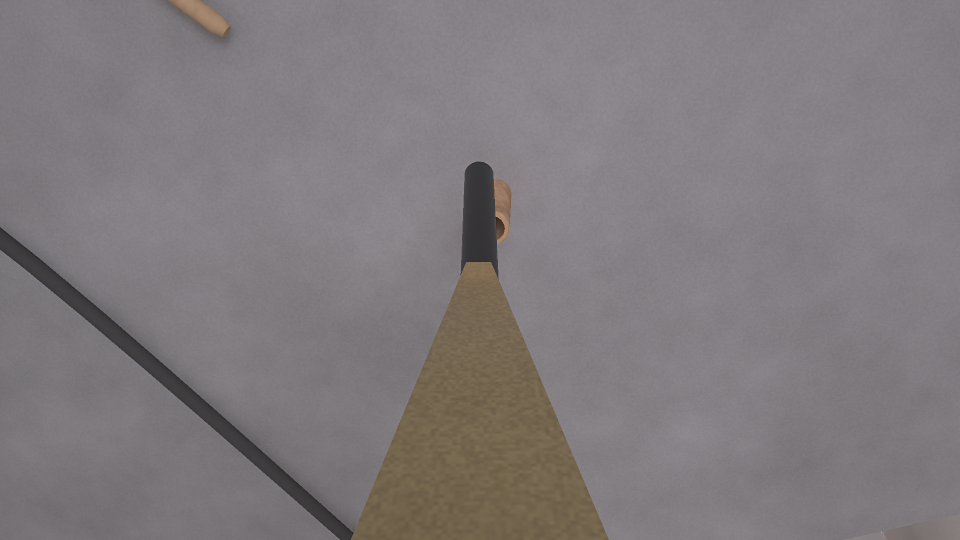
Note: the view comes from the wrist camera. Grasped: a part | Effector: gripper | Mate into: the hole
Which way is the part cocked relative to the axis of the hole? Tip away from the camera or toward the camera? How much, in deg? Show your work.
If it were straight, the part would be seen about 21° from end-on
It's seen about 25° from end-on
Its rear end leans 25 - 21 = 4° away from the camera, so its tip points toward the camera
Final answer: 4° toward
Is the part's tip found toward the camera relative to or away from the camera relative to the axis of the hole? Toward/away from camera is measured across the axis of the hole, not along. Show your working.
Tip at (479, 173), hole at (490, 228)
Gap along the axis ≈ 2.0 mm
Pushed straight in, it lands at (479, 171)
Its miss has a component of 55.3 px toward the camera
Scale that way ≈ 3.4 px/mm
Offset = 55.3 / 3.4 = 16.3 mm
Final answer: toward
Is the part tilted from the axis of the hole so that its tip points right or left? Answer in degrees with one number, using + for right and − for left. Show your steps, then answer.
Tip at (479, 173)
30 mm back along its center line: (479, 230)
If it were straight, that would be at (470, 221)
The difference has a component of 10.1 px right
At about 4.47 px/mm, that's 10.1 / 4.47 = 2.3 mm
Its rear end leans asin(2.3 / 30) = 4° that way, so its tip points left
Final answer: -4
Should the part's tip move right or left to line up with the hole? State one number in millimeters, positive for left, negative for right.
-5.2
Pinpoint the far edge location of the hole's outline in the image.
(488, 241)
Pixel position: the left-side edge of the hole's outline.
(476, 226)
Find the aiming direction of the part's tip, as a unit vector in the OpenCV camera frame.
[0.00, -0.55, 0.84]
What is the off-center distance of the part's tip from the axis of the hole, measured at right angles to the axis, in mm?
17.1
